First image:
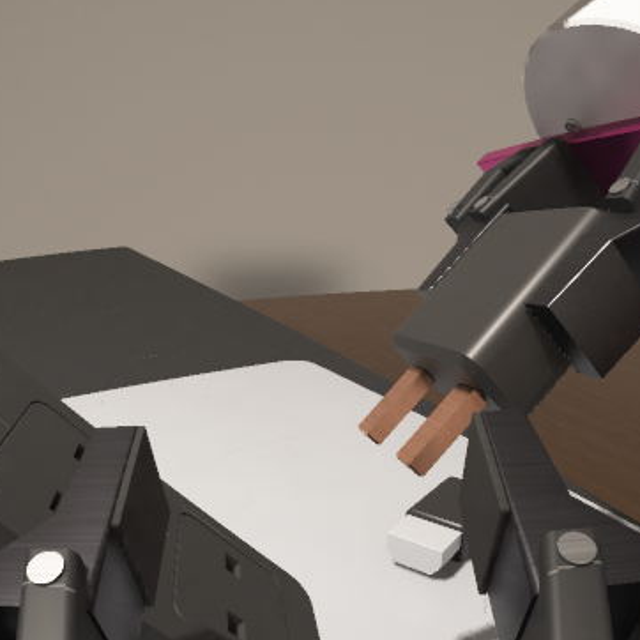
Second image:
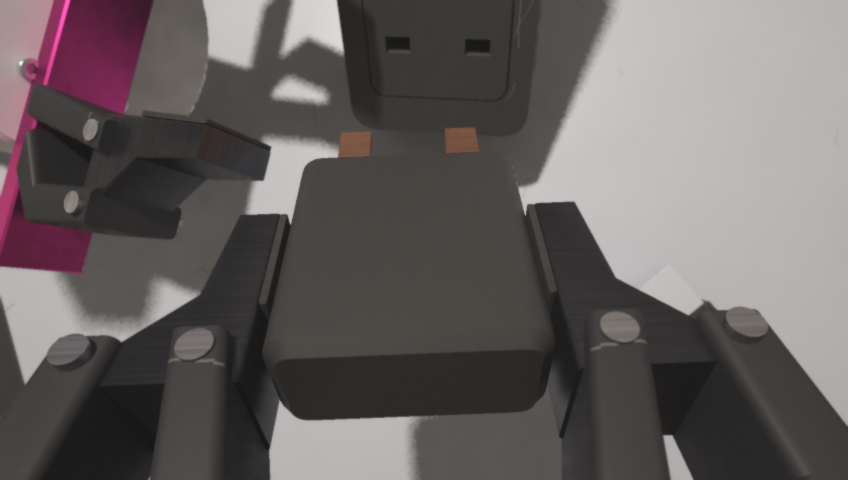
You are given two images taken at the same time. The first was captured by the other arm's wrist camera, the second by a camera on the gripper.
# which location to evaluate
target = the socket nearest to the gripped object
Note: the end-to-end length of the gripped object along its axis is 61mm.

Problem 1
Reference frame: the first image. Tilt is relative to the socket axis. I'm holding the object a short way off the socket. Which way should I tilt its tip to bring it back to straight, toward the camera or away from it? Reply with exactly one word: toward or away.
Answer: away

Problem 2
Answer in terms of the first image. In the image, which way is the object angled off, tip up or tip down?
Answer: Tip down

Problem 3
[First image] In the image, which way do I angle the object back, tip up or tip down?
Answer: Tip up
